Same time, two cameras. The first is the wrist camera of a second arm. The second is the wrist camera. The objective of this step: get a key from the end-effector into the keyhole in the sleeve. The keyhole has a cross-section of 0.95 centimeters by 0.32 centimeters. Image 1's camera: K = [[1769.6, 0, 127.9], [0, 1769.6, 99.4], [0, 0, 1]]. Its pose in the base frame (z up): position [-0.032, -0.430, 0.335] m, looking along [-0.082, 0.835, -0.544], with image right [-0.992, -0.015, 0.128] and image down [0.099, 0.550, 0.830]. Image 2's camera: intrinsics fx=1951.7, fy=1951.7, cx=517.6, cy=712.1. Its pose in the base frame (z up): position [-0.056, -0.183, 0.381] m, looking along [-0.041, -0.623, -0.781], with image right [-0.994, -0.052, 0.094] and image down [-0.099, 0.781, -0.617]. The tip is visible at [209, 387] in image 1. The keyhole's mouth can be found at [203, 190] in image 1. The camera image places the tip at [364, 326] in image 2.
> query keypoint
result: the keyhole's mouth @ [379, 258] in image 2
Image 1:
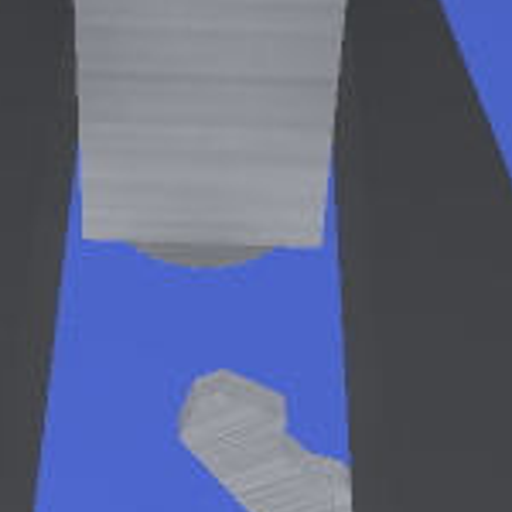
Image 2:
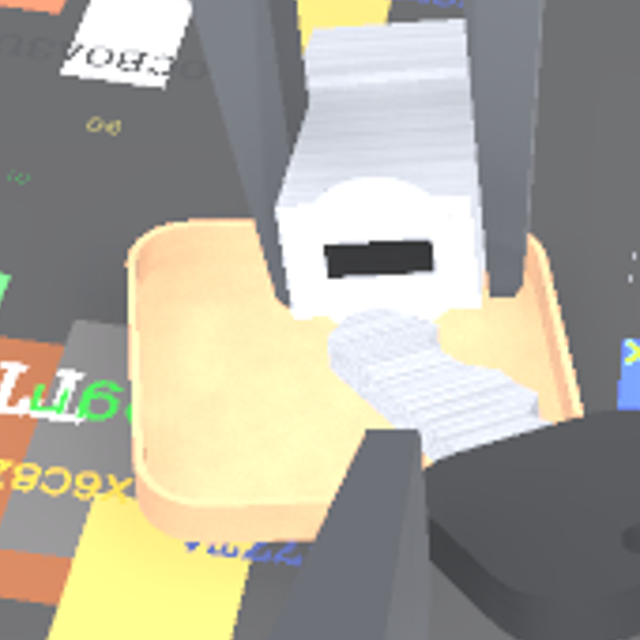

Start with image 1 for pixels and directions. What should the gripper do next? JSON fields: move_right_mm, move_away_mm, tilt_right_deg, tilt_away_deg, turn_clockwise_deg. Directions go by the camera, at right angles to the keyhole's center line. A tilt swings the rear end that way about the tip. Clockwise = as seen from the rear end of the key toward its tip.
{"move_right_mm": -1.0, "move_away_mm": 3.1, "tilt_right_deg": -31, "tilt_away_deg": 1, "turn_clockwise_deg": -3}
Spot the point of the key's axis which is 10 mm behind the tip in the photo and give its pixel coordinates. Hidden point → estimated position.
[270, 455]
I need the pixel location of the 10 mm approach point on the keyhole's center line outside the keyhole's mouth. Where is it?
[200, 280]
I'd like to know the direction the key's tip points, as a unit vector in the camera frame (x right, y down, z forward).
[-0.52, -0.65, -0.55]
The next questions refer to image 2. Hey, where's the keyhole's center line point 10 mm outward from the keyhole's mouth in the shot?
[368, 310]
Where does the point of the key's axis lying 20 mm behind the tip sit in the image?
[484, 425]
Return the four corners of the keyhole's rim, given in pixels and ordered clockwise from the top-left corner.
[322, 244], [431, 238], [435, 272], [328, 278]
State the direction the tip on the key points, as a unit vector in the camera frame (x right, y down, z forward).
[-0.49, -0.50, 0.72]
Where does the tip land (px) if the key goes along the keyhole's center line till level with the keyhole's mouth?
[386, 224]
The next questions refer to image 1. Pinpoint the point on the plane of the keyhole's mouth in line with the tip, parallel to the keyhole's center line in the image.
[215, 221]
